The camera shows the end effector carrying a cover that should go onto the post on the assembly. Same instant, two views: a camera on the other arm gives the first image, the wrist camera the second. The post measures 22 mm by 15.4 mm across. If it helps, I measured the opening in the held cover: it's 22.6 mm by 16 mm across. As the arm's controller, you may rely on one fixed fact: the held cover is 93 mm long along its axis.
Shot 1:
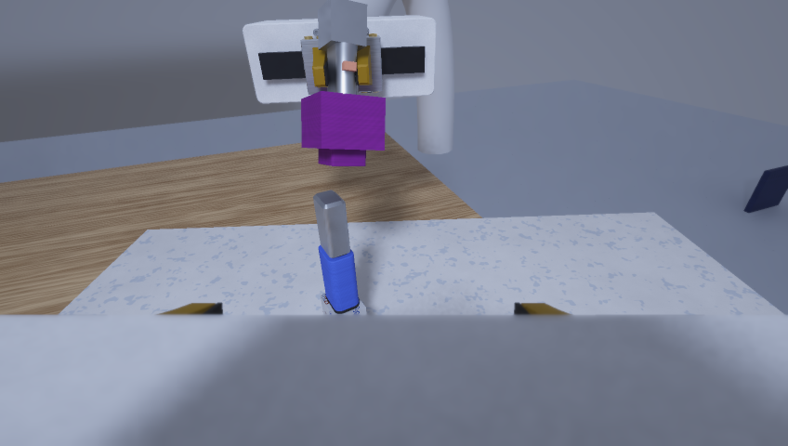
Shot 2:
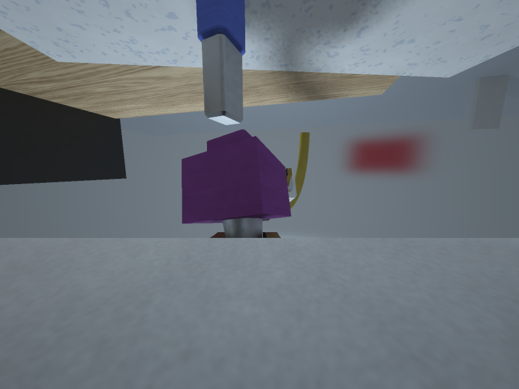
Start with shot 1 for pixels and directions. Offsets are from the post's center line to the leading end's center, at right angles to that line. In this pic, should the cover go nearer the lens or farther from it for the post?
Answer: Nearer

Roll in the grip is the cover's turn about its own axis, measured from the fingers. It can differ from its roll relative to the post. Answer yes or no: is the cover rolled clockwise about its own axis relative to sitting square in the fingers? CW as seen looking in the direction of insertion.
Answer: No

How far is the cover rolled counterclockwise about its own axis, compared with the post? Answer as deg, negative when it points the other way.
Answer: -2.1

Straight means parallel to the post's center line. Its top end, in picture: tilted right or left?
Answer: right

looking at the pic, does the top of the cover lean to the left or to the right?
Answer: right

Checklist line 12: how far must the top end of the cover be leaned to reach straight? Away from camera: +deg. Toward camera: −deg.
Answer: -18.6°

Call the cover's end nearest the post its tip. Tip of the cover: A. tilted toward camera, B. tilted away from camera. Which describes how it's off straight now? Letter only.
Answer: A
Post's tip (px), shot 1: (328,196)
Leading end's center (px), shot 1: (341,165)
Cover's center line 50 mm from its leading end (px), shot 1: (341,82)
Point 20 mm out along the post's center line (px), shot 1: (324,167)
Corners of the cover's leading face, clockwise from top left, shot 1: (317,163), (349,164), (366,166), (331,166)
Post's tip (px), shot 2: (224,120)
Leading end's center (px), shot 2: (238,146)
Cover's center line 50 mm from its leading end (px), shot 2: (245,237)
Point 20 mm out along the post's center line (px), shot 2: (225,154)
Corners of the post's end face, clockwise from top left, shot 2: (207,118), (223,115), (240,123), (226,125)
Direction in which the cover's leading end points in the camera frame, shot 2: [-0.09, -0.98, 0.19]
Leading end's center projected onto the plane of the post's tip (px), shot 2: (238,115)
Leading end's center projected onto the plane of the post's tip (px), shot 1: (343,188)

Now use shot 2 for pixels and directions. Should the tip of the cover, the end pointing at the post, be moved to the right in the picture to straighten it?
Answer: Yes

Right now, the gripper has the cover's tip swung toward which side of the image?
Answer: Left

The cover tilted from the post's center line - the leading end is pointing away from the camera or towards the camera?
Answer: Away
